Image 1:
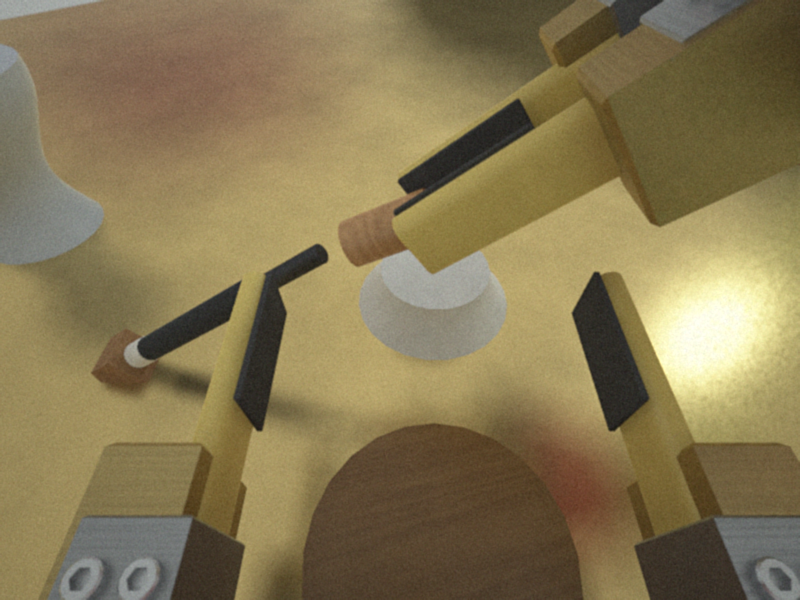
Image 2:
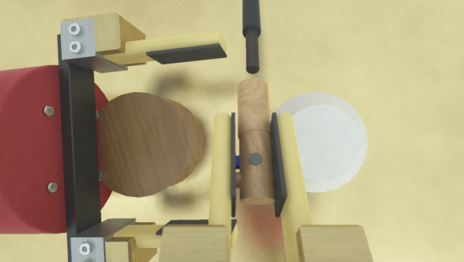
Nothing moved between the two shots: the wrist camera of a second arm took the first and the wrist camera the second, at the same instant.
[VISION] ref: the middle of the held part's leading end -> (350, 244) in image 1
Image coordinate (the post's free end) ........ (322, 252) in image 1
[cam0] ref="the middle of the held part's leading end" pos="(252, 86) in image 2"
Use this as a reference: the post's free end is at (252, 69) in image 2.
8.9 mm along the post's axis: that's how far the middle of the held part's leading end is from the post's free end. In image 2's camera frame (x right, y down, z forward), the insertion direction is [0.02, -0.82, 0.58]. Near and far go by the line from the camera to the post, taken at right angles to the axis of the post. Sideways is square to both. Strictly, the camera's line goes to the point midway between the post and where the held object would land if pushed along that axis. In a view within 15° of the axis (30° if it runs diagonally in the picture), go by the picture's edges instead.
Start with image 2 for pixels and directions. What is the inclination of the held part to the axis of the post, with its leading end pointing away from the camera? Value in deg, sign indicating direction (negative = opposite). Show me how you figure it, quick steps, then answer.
If it were straight, the held part would be seen about 46° from end-on
It's seen about 54° from end-on
Its tail end leans 54 - 46 = 8° further from the camera, so its leading end points nearer to the camera
=> -8

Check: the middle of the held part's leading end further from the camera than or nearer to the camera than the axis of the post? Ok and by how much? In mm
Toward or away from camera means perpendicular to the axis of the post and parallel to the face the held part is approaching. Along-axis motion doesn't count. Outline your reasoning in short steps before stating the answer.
Image 2: leading end at (252, 86), post at (252, 69)
Image 1: leading end at (350, 244), post at (322, 252)
Let g be the gap along the axis, d the offset away from image 2's camera, and s the offset to the right in image 2
s ≈ -0.3 mm
In image 2 it looks 7.3 mm out along the axis: 0.67 g + 0.74 d = 7.3
In image 1 it looks 1.7 mm across the axis (down is positive): 0.87 d - 0.49 s = 1.7
Solving: g = 8.9 mm, d = 1.8 mm
=> 1.8 mm further

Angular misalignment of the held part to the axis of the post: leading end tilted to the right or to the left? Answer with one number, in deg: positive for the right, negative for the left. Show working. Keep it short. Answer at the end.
Leading end at (252, 86)
30 mm back along its center line: (255, 150)
If it were straight, that would be at (254, 145)
The difference has a component of 0.9 px to the right
At about 2.66 px/mm, that's 0.9 / 2.66 = 0.3 mm
Its tail end leans asin(0.3 / 30) = 1° that way, so its leading end points to the left
=> -1
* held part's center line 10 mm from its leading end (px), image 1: (383, 231)
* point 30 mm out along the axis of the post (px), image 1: (411, 202)
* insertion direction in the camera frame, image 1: [-0.82, 0.36, 0.43]
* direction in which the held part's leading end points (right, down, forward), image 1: [-0.90, 0.28, 0.33]
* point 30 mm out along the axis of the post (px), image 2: (254, 123)
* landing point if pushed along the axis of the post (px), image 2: (252, 72)
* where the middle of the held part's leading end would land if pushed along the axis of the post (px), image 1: (326, 257)

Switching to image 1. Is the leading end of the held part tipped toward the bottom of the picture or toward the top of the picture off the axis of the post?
up

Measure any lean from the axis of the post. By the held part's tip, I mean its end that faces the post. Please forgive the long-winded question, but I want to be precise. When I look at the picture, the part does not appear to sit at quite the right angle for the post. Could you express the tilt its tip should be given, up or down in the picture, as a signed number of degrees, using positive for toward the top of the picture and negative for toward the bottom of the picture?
-7°
